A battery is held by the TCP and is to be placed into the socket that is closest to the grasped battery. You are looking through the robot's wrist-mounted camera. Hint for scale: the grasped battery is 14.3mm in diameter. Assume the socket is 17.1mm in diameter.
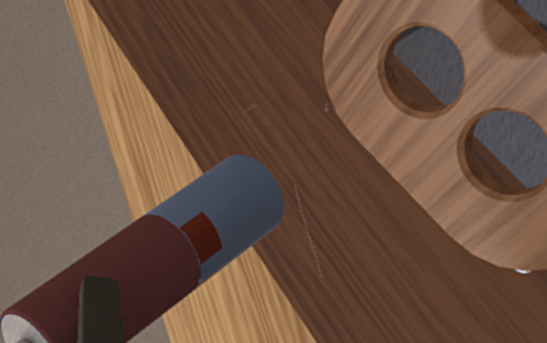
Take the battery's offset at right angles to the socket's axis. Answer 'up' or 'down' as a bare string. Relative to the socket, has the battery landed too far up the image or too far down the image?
down
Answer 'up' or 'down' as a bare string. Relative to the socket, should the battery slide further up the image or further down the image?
up
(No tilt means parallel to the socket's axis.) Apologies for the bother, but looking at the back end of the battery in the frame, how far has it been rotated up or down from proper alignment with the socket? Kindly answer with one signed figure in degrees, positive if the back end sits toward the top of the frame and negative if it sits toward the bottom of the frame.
-2.1°
